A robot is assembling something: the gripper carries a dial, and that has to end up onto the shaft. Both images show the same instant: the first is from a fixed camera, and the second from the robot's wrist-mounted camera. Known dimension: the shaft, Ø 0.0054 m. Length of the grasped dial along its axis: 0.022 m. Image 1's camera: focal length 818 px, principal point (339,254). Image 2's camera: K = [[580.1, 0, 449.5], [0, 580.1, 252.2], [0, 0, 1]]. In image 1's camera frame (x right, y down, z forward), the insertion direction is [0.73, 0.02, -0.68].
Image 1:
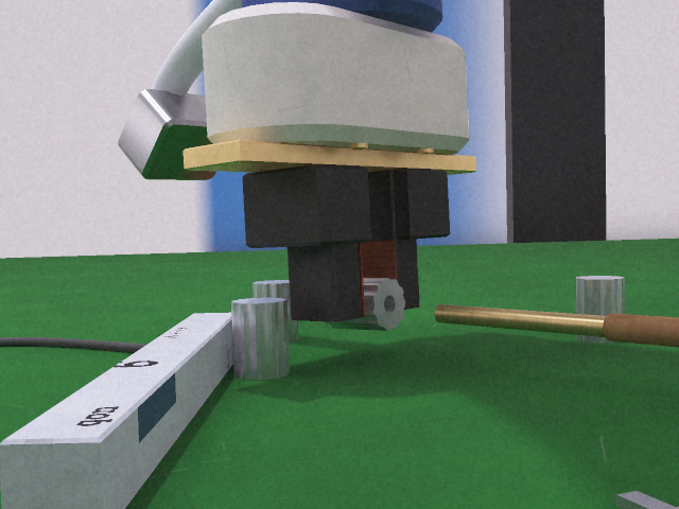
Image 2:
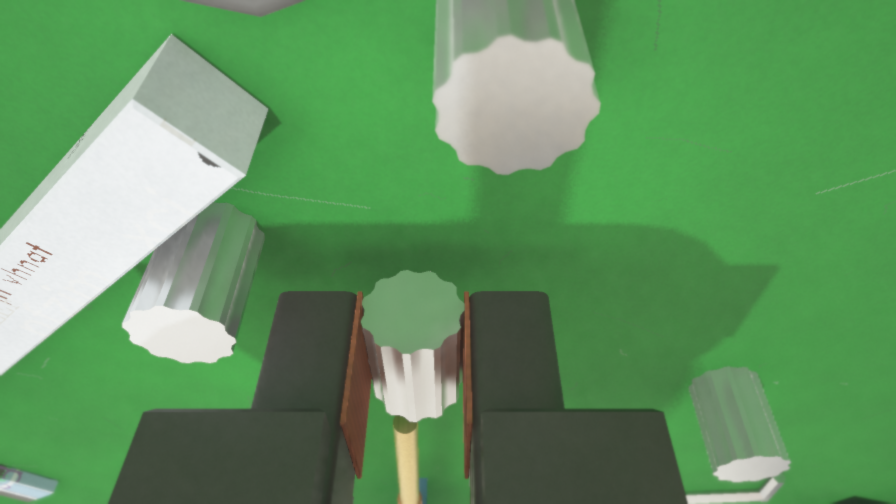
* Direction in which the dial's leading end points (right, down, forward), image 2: [0.00, 0.67, 0.74]
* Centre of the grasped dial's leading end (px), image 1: (389,304)

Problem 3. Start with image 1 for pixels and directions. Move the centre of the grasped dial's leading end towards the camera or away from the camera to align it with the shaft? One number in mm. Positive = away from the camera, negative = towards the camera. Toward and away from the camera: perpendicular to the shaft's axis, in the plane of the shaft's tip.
-2.8

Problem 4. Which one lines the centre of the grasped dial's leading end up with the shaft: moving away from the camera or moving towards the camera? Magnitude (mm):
Towards, 2.8 mm
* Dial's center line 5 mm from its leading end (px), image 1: (377,303)
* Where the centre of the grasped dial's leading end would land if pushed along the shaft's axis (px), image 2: (418,427)
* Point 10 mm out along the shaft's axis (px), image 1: (412,311)
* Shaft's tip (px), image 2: (405,422)

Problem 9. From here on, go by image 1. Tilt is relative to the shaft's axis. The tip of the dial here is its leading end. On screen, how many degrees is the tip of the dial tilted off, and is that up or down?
2°, up

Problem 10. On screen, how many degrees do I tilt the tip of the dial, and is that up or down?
2°, down
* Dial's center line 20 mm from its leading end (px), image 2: (413,317)
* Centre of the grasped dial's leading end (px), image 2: (418,380)
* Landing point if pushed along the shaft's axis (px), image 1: (445,308)
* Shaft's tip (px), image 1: (440,313)

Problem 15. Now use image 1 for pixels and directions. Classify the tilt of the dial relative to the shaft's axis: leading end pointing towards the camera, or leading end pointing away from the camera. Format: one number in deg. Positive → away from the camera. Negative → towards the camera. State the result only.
+2

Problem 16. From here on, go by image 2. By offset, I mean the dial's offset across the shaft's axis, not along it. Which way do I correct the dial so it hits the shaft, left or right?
left

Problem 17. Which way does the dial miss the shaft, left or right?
right

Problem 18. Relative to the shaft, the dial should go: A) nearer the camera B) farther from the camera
B

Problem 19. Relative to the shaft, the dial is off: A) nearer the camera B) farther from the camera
A
